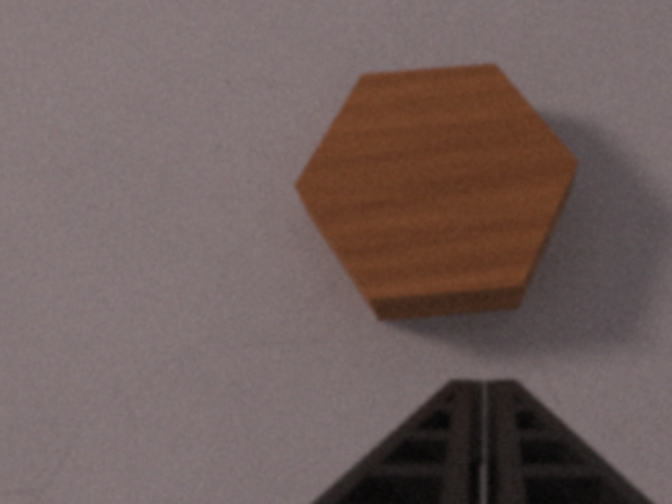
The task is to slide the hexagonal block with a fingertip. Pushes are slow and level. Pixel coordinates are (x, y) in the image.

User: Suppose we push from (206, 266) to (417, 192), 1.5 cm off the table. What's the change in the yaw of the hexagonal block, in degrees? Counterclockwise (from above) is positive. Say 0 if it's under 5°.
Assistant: 0
